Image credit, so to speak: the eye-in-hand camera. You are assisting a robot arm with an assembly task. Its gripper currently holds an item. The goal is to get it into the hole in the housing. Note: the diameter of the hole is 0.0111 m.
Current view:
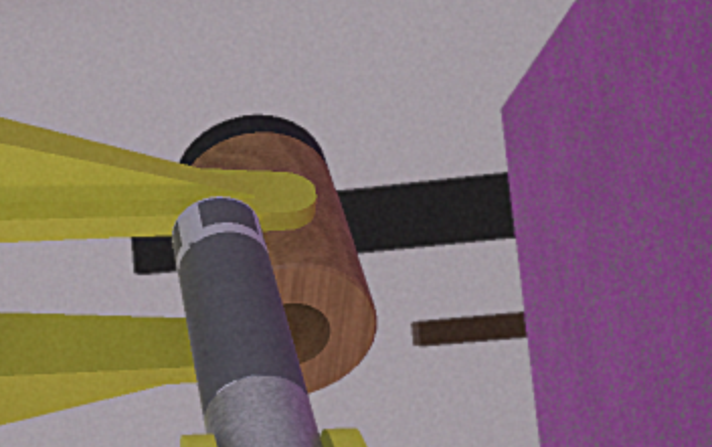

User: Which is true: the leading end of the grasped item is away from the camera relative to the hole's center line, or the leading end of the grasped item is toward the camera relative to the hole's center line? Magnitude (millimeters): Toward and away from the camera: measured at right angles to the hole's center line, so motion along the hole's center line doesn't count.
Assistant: Toward, 21 mm
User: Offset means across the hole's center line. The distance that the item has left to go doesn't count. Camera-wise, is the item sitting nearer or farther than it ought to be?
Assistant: nearer
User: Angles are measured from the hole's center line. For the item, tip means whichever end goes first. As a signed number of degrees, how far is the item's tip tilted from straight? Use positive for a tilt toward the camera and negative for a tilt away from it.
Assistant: -1.5°
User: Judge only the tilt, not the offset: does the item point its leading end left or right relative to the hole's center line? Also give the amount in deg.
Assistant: Left, 1.3°
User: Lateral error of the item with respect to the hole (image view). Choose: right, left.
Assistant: Left
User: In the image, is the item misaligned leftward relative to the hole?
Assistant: Yes
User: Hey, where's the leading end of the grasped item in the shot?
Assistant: [215, 231]
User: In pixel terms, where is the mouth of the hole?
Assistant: [287, 335]
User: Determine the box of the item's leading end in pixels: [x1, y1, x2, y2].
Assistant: [173, 196, 258, 266]
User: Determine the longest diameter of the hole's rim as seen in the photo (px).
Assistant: 86 px
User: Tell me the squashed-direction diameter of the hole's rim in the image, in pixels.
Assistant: 62 px
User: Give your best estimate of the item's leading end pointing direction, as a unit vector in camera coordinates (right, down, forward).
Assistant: [-0.06, -0.59, 0.81]
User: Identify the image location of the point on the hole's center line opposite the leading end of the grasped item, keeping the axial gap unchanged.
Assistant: [291, 348]
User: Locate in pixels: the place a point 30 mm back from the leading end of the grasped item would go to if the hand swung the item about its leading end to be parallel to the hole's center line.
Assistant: [250, 414]
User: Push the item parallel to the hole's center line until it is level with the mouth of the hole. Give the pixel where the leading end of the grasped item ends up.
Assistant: [213, 219]
